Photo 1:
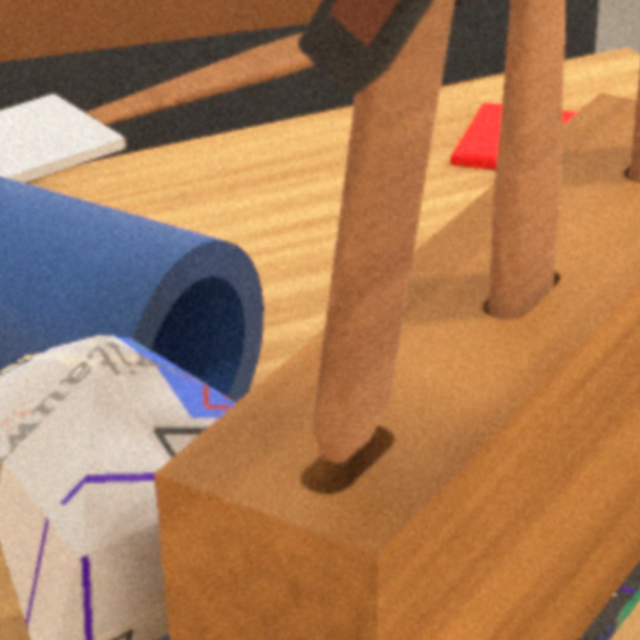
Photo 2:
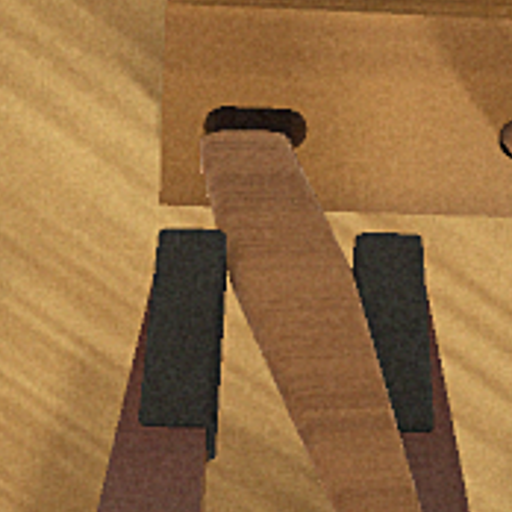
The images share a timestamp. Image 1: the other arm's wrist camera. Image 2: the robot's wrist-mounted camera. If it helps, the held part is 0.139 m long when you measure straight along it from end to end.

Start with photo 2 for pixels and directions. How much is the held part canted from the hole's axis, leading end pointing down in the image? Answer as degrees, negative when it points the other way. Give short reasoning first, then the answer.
Leading end at x=241, y=139
50 mm back along its center line: x=291, y=278
If it were straight, that would be at x=239, y=234
The difference has a component of 45.2 px down in the image
At about 9.54 px/mm, that's 45.2 / 9.54 = 4.7 mm
Its tail end leans asin(4.7 / 50) = 5° that way, so its leading end points up in the image
=> -5
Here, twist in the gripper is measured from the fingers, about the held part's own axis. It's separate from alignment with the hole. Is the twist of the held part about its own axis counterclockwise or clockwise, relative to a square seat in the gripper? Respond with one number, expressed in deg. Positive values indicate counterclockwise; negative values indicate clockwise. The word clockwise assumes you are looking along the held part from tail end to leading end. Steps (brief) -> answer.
Across its leading end, its midline runs from x=213, y=139 to x=268, y=139
Square in the fingers, that would run from x=213, y=140 to x=268, y=139
So it's rolled about 0°
=> 0
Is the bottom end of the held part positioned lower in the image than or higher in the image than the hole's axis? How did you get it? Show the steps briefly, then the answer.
Leading end at x=241, y=139, hole at x=255, y=128
Gap along the axis ≈ 3.1 mm
Pushed straight in, it lands at x=241, y=135
Its miss has a component of 6.8 px down in the image
Scale that way ≈ 7.16 px/mm
Offset = 6.8 / 7.16 = 0.9 mm
=> lower
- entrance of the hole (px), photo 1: x=348, y=458
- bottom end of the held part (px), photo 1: x=346, y=446
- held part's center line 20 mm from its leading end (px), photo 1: x=371, y=276
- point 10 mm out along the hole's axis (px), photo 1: x=346, y=379
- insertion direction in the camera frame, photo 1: [0.05, 0.79, 0.61]
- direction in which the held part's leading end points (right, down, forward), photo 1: [-0.09, 0.81, 0.58]
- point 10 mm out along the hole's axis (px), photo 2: x=255, y=142
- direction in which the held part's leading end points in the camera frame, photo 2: [-0.15, -0.26, 0.95]
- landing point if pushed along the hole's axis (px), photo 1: x=347, y=470
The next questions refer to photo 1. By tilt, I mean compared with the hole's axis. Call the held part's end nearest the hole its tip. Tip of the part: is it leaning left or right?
Left.
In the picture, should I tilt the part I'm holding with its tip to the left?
No
